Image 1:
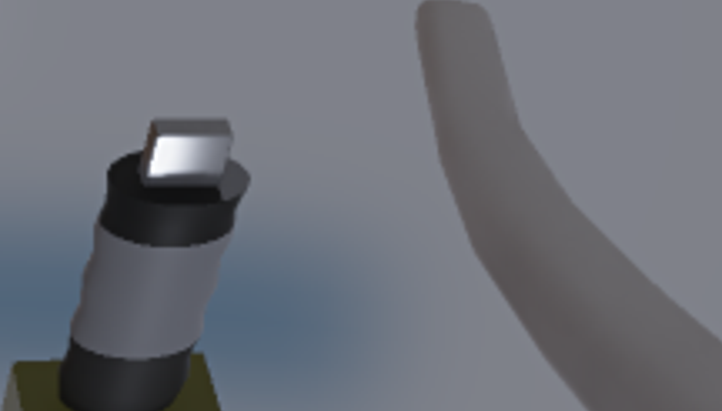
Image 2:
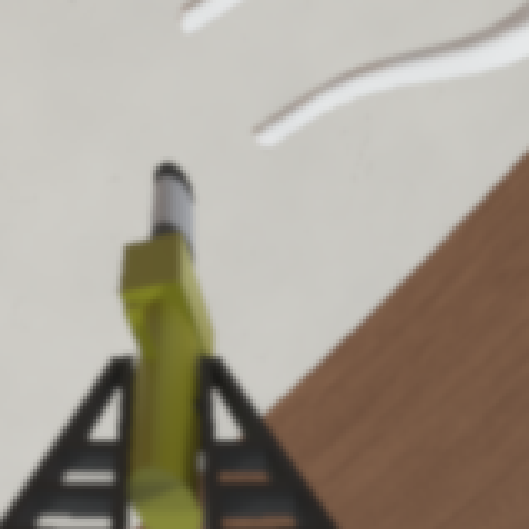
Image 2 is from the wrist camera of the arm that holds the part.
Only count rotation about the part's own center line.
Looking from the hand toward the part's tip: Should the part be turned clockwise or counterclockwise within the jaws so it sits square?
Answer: Clockwise

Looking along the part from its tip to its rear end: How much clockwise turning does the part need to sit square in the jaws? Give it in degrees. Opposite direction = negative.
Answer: -16

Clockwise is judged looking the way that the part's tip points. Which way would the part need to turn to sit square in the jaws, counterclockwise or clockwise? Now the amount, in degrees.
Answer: 16° clockwise

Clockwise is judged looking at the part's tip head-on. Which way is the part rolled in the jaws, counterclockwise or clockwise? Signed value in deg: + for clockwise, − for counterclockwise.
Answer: +16
